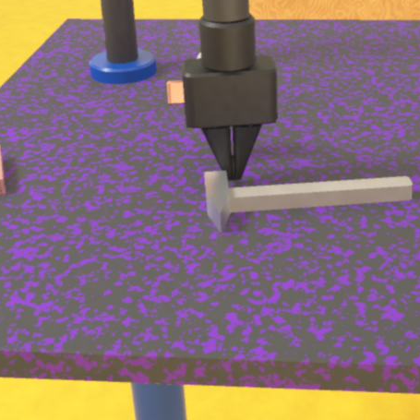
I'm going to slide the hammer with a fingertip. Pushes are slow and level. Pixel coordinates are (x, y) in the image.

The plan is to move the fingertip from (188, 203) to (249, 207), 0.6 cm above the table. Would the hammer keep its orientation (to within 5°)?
No.
